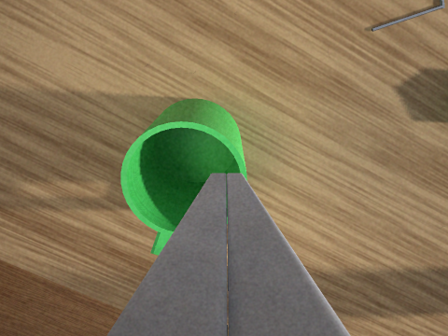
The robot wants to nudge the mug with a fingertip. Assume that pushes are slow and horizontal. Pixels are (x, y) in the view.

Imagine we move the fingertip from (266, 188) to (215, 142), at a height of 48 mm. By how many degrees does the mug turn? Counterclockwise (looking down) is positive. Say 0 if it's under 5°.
38
